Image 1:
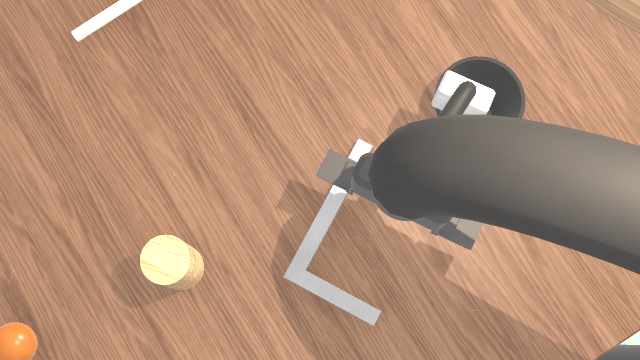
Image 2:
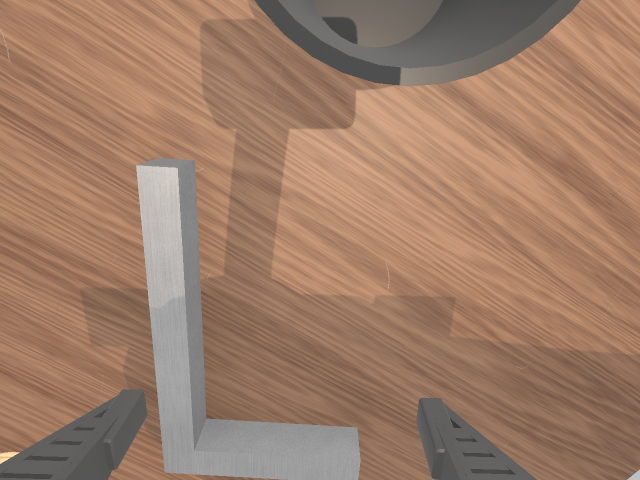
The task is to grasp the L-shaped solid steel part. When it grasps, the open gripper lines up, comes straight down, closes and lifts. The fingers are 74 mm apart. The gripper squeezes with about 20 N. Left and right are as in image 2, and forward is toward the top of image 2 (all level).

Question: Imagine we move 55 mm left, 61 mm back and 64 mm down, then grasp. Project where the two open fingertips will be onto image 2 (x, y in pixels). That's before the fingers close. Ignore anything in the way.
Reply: (107, 407) and (261, 412)

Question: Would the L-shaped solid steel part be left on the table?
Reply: No.

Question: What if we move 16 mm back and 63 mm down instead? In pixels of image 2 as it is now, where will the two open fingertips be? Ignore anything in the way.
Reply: (212, 329) and (381, 333)

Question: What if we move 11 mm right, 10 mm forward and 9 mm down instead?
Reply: (191, 351) and (451, 359)
